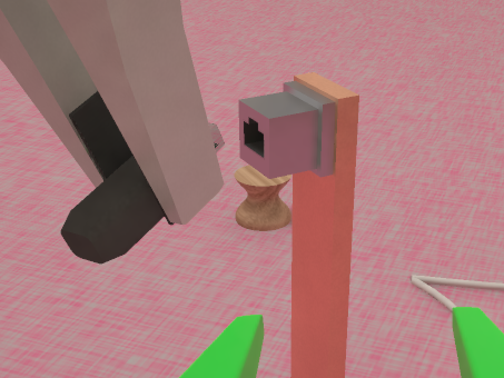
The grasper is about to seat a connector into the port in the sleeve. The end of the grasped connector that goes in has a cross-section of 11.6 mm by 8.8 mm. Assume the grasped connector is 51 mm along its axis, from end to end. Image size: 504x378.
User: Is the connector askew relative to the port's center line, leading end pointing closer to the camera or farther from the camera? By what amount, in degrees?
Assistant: farther, 13°
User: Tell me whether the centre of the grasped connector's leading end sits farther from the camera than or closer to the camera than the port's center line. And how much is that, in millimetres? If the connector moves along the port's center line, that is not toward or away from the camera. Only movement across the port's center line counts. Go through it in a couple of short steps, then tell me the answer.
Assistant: Leading end at (206, 131), port at (253, 139)
Gap along the axis ≈ 14.5 mm
Pushed straight in, it lands at (252, 123)
Its miss has a component of 1.9 px closer to the camera
Scale that way ≈ 1.51 px/mm
Offset = 1.9 / 1.51 = 1.3 mm
So: closer, 1.3 mm
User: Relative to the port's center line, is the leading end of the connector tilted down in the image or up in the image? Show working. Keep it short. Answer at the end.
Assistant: Leading end at (206, 131)
50 mm back along its center line: (83, 245)
If it were straight, that would be at (28, 165)
The difference has a component of 88.1 px down in the image
At about 4.01 px/mm, that's 88.1 / 4.01 = 22.0 mm
Its rear end leans asin(22.0 / 50) = 26° that way, so its leading end points up in the image
So: up
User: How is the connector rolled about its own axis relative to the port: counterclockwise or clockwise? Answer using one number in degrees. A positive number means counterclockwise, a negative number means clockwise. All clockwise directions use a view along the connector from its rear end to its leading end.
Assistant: +5
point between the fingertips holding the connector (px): (168, 200)
